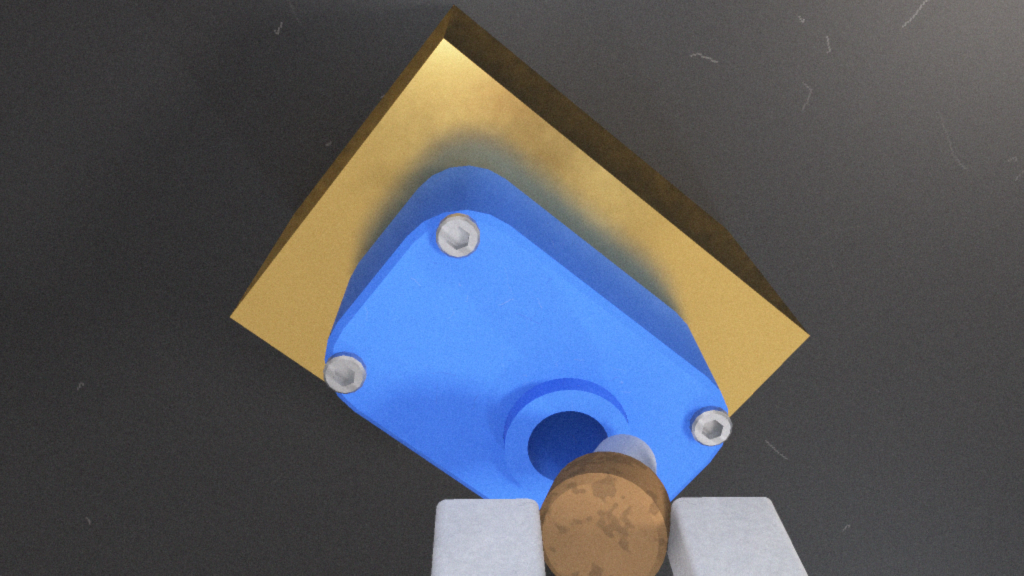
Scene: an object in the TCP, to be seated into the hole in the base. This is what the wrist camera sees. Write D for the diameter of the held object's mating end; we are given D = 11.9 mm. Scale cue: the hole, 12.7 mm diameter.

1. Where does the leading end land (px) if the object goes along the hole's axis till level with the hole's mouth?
(619, 446)
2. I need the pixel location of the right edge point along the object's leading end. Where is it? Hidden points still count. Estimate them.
(655, 460)
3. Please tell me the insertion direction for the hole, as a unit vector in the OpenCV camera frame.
[-0.03, -0.35, 0.93]
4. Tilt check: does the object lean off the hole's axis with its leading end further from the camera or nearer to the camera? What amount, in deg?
Further, 13 deg
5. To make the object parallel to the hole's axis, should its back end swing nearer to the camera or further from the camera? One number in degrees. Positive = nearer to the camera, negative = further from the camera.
-13
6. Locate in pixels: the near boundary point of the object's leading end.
(619, 434)
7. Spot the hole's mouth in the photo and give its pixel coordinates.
(568, 447)
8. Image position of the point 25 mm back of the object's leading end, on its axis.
(601, 534)
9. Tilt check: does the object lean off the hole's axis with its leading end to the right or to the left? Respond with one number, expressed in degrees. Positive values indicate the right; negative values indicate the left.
12
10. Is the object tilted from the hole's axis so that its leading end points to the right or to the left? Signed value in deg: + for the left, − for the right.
-12
